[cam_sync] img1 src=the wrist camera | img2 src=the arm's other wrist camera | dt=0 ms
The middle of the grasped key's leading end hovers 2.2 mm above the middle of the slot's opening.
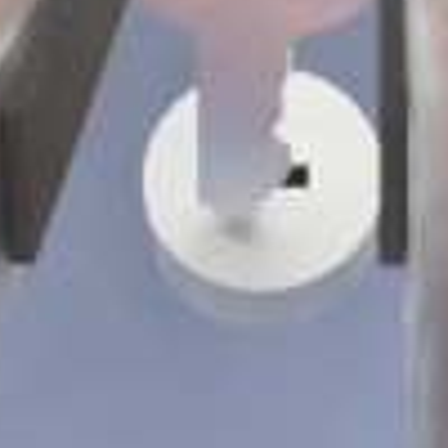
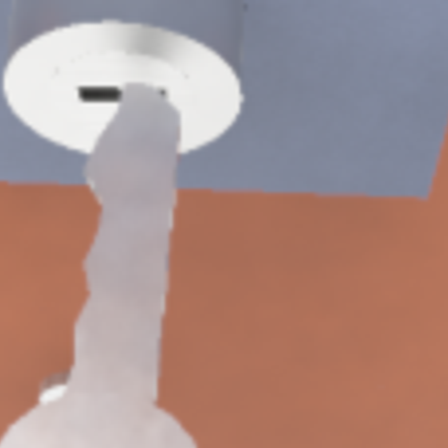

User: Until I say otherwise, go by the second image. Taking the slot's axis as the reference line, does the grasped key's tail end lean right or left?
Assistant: Left
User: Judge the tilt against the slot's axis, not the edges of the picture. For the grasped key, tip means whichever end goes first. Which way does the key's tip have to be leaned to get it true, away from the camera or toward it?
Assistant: Away
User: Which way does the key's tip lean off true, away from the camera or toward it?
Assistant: Toward
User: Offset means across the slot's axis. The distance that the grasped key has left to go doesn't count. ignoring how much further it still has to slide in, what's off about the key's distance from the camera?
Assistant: it's too close
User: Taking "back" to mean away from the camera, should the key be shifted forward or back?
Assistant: back
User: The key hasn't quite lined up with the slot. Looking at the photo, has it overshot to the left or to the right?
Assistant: It has overshot to the right.
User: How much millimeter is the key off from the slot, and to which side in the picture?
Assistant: 2 mm to the right
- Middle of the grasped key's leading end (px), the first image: [242, 206]
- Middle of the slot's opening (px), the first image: [263, 174]
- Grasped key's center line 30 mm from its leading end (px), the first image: [250, 33]
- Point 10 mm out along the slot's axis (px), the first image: [262, 132]
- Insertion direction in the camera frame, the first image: [-0.04, 0.56, 0.83]
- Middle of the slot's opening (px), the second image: [122, 94]
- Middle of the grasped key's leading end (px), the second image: [138, 88]
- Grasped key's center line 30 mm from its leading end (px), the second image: [109, 379]
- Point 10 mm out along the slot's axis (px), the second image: [116, 180]
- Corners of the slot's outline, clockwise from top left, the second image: [77, 85], [167, 88], [168, 104], [78, 100]
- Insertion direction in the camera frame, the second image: [0.04, -0.93, 0.38]
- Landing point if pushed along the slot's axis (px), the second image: [139, 70]
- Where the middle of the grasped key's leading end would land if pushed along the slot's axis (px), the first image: [242, 215]
